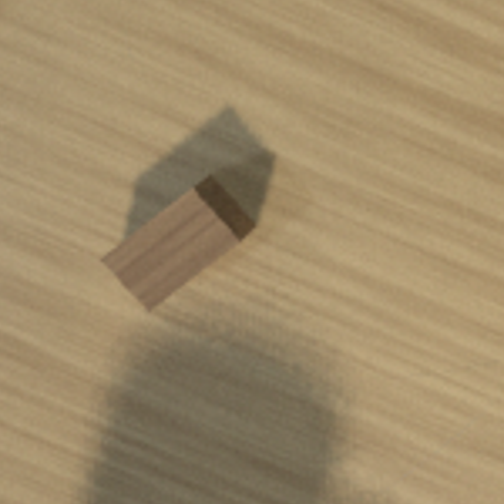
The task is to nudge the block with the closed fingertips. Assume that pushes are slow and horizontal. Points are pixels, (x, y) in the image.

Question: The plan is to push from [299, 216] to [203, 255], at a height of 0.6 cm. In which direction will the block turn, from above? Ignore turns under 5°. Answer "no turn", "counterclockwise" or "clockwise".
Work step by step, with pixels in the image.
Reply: In the image, it goes mostly left.
The center of mass is at [179, 242].
The push's line passes below the center of mass.
Pushing left, below the center of mass, turns it clockwise.
Answer: clockwise
